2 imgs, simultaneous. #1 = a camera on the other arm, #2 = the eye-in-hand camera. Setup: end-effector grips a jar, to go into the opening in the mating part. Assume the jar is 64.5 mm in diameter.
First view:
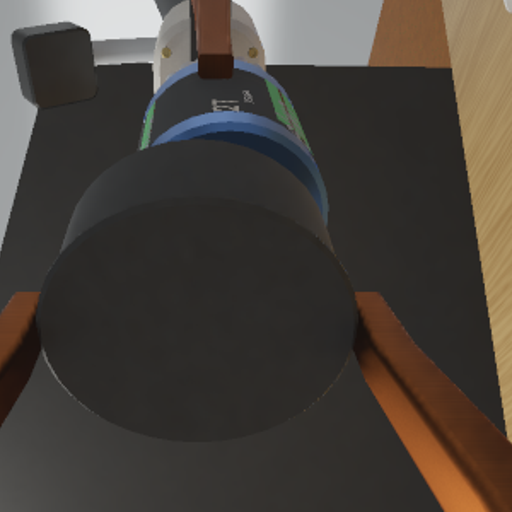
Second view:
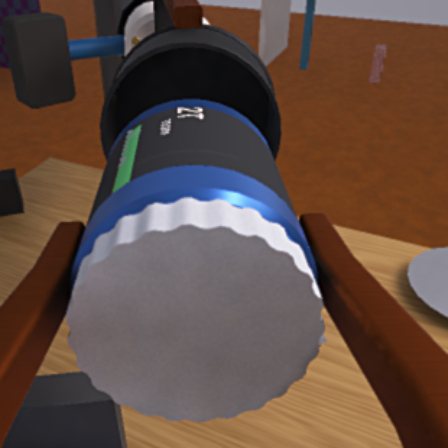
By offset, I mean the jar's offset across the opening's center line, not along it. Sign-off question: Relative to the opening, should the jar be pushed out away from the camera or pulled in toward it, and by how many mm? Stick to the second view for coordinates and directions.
In toward the camera, 9 mm

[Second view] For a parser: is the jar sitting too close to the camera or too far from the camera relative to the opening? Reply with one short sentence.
It is too far from the camera.

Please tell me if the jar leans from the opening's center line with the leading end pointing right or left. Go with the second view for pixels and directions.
Left

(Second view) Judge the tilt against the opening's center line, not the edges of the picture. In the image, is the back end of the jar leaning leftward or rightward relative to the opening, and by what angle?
Rightward, 2°
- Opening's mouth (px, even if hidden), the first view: (197, 263)
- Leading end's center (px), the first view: (227, 224)
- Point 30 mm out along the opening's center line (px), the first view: (197, 211)
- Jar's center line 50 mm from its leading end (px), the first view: (221, 162)
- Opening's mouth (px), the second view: (190, 137)
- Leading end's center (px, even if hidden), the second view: (190, 181)
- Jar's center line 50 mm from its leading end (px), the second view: (192, 252)
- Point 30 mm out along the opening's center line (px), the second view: (188, 166)
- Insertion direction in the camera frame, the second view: [0.03, -0.52, 0.86]
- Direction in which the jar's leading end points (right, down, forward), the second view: [-0.01, -0.51, 0.86]
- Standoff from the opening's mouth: 22 mm
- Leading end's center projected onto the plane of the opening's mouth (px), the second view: (191, 158)
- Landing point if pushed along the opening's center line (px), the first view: (230, 264)

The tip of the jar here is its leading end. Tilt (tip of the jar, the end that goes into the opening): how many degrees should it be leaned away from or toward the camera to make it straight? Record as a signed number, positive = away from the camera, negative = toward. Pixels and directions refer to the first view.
2°
